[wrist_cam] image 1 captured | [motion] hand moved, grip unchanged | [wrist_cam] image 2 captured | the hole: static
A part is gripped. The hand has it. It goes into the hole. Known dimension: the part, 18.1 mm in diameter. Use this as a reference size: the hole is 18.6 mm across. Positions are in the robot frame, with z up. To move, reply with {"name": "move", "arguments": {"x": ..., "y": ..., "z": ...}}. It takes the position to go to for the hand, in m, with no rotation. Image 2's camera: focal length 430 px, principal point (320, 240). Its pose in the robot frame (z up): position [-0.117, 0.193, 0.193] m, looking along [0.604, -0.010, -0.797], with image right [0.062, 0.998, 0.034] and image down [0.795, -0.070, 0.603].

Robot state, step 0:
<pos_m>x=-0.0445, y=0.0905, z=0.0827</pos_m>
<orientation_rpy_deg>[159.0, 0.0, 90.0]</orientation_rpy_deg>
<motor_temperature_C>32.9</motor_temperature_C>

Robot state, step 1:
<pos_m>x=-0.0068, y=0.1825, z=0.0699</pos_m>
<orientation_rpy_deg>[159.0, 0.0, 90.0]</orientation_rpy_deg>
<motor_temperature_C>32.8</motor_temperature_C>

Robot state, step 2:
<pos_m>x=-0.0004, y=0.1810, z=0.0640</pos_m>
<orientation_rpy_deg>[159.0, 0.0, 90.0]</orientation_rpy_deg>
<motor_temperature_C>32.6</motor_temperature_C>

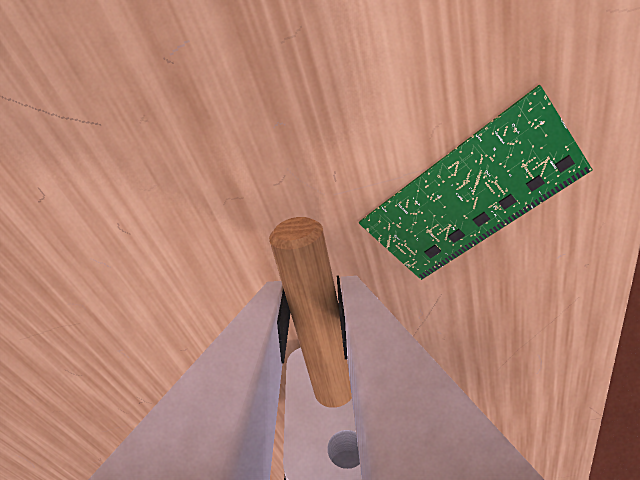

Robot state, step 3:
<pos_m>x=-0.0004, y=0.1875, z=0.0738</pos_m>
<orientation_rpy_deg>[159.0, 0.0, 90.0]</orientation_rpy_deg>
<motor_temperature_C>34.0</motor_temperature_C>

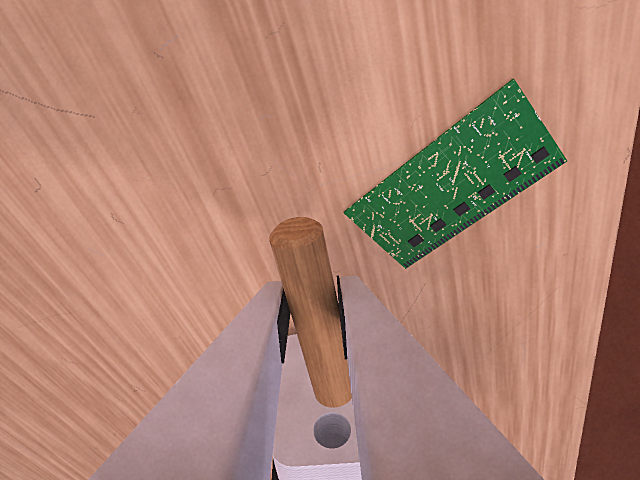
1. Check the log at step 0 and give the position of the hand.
x=-0.0445, y=0.0905, z=0.0827

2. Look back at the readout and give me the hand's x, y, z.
x=-0.0004, y=0.1875, z=0.0738

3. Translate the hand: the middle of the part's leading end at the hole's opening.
{"name": "move", "arguments": {"x": 0.0358, "y": 0.1845, "z": 0.0708}}
